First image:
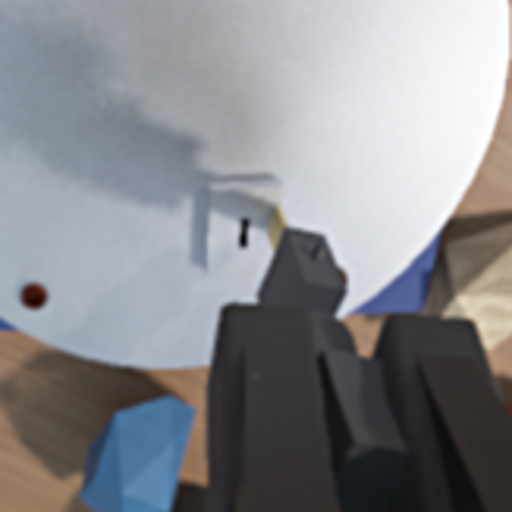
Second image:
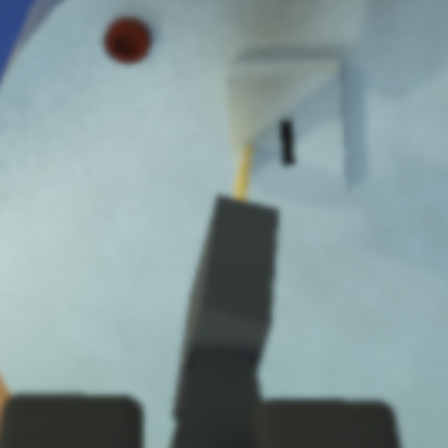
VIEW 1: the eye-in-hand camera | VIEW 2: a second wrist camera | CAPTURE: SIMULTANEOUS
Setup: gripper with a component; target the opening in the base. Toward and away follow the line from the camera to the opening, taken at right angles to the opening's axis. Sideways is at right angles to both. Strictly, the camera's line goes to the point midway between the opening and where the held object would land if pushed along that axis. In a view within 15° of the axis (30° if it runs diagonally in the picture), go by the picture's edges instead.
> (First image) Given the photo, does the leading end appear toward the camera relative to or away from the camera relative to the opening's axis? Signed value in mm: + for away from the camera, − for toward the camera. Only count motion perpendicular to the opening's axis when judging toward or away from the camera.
-0.7
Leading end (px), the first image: (274, 219)
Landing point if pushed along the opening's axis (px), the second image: (244, 162)
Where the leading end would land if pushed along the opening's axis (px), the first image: (274, 219)
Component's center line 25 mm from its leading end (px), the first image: (300, 298)

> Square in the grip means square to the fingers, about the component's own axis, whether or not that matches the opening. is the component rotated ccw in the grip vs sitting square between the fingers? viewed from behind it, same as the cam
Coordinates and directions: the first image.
no

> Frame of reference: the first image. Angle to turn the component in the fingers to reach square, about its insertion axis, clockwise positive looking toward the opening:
-11.6°
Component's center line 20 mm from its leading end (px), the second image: (230, 284)
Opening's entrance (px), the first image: (244, 233)
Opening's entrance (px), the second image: (287, 142)
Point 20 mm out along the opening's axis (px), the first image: (260, 295)

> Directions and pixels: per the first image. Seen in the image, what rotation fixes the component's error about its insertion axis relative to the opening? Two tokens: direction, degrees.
anticlockwise 17.1

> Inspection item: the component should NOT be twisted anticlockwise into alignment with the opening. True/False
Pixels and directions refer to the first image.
False
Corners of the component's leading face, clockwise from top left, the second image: (245, 142), (252, 144), (242, 183), (235, 181)
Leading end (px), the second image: (244, 163)
